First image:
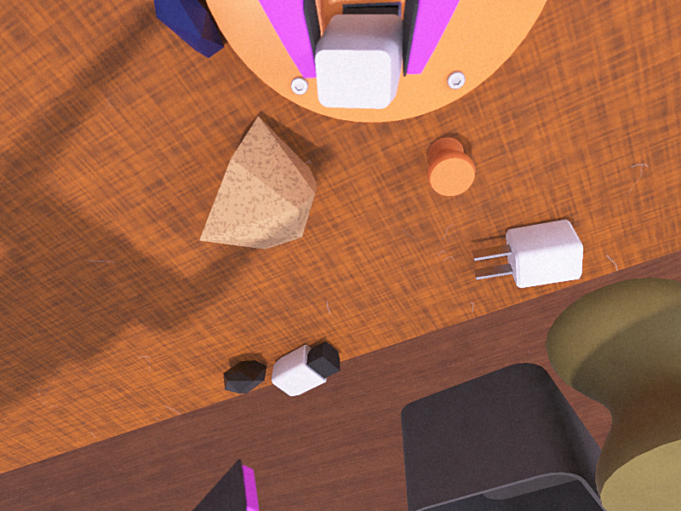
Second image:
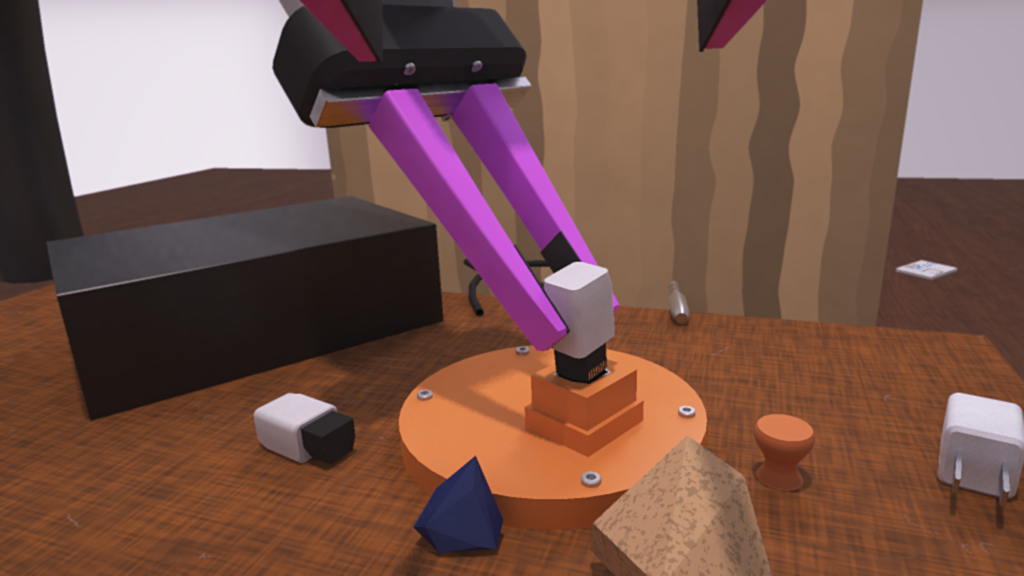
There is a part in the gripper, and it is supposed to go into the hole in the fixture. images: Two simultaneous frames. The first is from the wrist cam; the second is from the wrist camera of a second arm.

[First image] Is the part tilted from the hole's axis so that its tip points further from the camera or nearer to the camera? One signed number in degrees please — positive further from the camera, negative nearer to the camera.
-2
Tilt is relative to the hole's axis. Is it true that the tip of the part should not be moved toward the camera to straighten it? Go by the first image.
Yes
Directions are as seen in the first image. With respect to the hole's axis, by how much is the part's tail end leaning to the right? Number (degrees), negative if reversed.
-8
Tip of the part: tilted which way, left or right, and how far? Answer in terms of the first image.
8° to the right
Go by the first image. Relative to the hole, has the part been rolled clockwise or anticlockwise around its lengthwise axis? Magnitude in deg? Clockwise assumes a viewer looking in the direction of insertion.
0 degrees
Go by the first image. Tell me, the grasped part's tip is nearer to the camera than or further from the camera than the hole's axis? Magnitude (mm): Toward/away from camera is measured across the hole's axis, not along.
nearer, 0.1 mm
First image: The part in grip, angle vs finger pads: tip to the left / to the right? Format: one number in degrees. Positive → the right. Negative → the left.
8
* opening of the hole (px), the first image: (372, 29)
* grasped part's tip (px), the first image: (371, 30)
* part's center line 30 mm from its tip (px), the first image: (358, 66)
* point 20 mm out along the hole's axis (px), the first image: (373, 49)
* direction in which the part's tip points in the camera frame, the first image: [0.17, -0.66, 0.74]
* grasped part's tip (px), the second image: (583, 368)
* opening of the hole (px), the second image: (584, 372)
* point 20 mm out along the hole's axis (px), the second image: (583, 323)
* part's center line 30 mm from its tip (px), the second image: (578, 299)
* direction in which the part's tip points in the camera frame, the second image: [0.12, 0.89, 0.43]
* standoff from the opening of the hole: 1.4 mm
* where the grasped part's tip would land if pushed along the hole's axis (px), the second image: (583, 372)
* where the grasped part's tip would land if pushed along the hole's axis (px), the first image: (371, 29)
